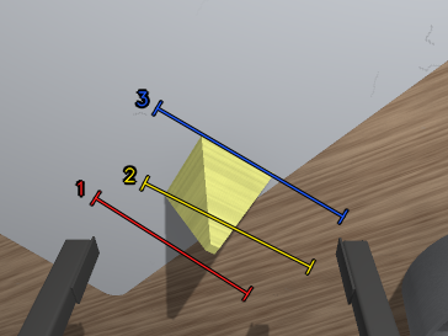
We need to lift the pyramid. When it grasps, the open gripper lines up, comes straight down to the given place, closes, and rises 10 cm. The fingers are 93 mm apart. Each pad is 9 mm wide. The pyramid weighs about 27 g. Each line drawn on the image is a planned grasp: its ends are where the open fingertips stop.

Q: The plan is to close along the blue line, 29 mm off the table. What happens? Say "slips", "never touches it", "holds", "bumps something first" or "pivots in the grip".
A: never touches it
